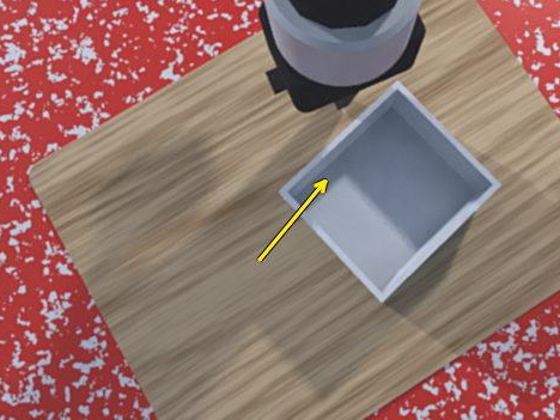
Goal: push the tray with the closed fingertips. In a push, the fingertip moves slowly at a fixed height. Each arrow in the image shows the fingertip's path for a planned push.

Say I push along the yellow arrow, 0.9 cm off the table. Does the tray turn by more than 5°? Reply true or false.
true
